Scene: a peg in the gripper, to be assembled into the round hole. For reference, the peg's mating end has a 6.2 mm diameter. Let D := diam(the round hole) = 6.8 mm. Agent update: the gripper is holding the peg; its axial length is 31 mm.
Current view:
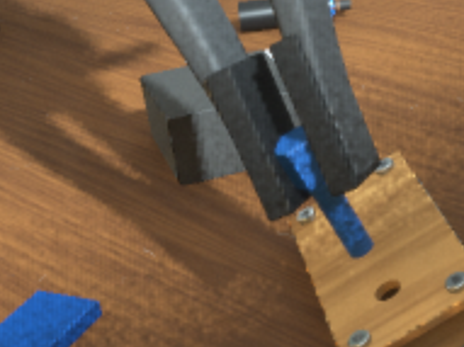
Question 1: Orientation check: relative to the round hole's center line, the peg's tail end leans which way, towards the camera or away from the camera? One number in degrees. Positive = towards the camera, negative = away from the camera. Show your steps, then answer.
If it were straight, the peg would be seen about 59° from end-on
It's seen about 58° from end-on
Its tail end leans 59 - 58 = 1° towards the camera, so its leading end points away from the camera
Answer: 1

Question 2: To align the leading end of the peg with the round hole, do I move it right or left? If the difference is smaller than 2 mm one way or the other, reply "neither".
neither
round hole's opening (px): [387, 290]
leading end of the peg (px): [361, 248]
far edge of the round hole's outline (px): [383, 283]
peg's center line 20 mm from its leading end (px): [319, 181]
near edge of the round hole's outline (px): [392, 297]
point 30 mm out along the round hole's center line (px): [326, 191]
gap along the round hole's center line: 11.3 mm
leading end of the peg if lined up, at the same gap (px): [365, 255]
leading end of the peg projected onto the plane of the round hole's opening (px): [383, 283]
